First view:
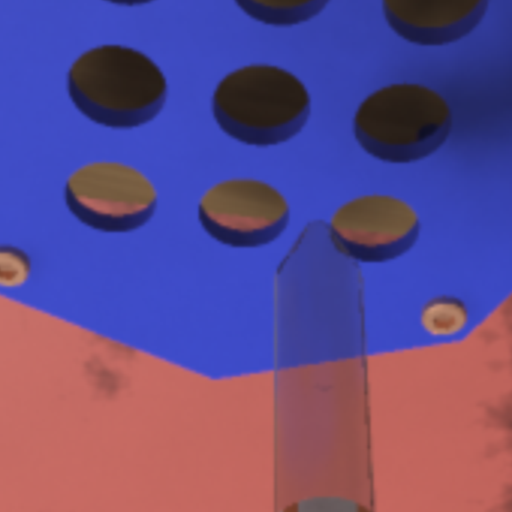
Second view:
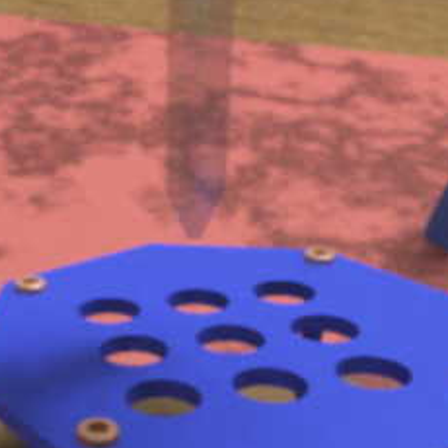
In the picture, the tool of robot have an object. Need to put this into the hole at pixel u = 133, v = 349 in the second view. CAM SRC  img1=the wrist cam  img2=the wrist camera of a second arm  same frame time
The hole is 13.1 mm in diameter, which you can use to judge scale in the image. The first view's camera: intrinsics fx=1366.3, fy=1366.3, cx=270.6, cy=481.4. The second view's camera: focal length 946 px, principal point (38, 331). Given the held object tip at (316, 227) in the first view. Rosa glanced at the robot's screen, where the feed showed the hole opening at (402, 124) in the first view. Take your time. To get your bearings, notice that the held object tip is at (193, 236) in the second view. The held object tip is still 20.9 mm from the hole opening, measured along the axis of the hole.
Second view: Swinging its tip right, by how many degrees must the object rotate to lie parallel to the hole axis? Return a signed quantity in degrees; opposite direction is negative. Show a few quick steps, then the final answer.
Tip at (193, 236)
30 mm back along its center line: (199, 68)
If it were straight, that would be at (199, 67)
The difference has a component of 0.8 px left
At about 6.04 px/mm, that's 0.8 / 6.04 = 0.1 mm
Its rear end leans asin(0.1 / 30) = 0° that way
Final answer: 0

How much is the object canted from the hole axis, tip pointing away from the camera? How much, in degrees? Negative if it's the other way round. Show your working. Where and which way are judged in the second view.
If it were straight, the object would be seen about 71° from end-on
It's seen about 69° from end-on
Its rear end leans 71 - 69 = 2° towards the camera, so its tip points away from the camera
Final answer: 2

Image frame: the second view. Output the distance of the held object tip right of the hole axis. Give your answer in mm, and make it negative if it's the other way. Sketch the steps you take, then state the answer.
Tip at (193, 236), hole at (133, 349)
Gap along the axis ≈ 20.9 mm
Pushed straight in, it lands at (189, 340)
Its miss has a component of 56.1 px right
Scale that way ≈ 5.33 px/mm
Offset = 56.1 / 5.33 = 10.5 mm
Final answer: 10.5

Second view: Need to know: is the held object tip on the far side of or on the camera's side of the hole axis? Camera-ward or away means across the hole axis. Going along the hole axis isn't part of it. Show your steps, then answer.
The second view: tip at (193, 236), hole at (133, 349)
The first view: tip at (316, 227), hole at (402, 124)
Let g be the gap along the axis, d the offset away from the second view's camera, and s the offset to the right in the second view
s ≈ 10.5 mm
In the second view it looks 20.6 mm out along the axis: 0.9 g + 0.44 d - 0.01 s = 20.6
In the first view it looks -11.3 mm across the axis (right is positive): -0.53 d - 0.85 s = -11.3
Solving: g = 20.8 mm, d = 4.5 mm
Final answer: Far side
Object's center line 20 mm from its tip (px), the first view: (320, 342)
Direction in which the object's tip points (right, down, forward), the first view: [0.00, -0.78, 0.62]
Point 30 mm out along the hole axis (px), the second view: (134, 195)
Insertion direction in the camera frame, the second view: [0.03, 0.91, 0.42]
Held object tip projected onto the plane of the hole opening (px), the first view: (317, 120)

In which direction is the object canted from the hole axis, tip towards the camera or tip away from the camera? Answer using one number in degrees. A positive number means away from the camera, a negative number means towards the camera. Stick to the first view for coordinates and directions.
2
